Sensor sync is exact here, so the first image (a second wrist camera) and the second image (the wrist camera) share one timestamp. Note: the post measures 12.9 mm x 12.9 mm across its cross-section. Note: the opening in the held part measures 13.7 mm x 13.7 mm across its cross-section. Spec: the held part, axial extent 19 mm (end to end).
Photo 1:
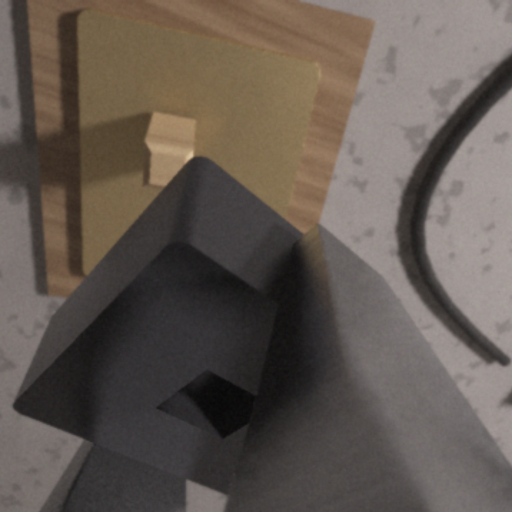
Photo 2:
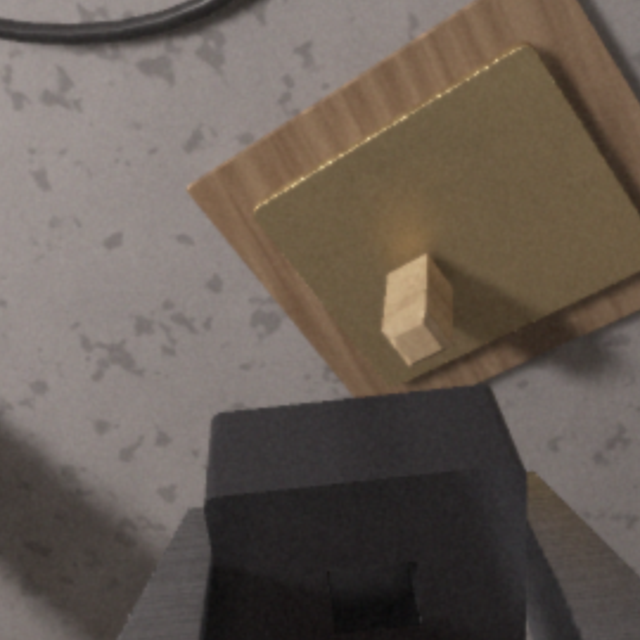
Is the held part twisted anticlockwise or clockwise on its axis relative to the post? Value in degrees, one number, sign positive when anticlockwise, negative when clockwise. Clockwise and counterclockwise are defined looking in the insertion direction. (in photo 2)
-30.4

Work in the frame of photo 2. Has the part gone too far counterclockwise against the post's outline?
No

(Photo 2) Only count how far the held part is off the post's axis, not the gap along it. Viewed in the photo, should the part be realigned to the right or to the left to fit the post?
Right

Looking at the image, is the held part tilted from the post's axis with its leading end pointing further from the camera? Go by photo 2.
yes

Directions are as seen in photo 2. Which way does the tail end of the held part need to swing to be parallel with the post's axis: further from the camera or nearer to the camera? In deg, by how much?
2.4 degrees further

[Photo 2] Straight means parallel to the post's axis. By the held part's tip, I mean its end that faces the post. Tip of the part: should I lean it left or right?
Right.

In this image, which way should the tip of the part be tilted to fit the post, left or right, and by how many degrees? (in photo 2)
Right, 11.1 degrees

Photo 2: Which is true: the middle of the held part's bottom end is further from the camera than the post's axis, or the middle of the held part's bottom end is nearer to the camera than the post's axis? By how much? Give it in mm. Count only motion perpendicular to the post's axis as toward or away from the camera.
11.9 mm nearer

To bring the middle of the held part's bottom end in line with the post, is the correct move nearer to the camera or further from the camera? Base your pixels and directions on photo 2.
further

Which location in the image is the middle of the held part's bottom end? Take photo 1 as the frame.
[226, 319]

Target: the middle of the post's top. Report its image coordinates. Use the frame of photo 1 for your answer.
[167, 171]

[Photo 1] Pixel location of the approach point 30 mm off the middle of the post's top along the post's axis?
[158, 219]

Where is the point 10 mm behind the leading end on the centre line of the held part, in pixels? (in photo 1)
[221, 361]

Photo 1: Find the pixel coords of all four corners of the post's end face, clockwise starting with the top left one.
[151, 152], [185, 158], [182, 189], [149, 183]

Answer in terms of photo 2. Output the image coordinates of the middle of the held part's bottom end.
[361, 506]

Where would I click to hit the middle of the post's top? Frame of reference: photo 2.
[417, 343]

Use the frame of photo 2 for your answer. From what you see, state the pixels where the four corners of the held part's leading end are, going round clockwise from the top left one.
[208, 412], [493, 381], [495, 588], [244, 615]

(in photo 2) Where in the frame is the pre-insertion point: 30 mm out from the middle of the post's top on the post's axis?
[413, 424]

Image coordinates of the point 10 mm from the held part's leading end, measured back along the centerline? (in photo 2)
[367, 550]

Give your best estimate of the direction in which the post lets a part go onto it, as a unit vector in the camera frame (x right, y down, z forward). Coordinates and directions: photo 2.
[0.16, -0.43, 0.89]

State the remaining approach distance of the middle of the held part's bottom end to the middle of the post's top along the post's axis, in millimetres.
66.6 mm

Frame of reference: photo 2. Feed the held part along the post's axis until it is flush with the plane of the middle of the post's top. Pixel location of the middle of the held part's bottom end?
[384, 300]

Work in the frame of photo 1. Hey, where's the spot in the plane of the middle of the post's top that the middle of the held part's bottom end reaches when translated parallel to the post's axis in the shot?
[220, 180]

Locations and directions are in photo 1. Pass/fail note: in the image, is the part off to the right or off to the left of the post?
Off to the right

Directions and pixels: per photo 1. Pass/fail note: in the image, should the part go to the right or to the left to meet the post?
To the left
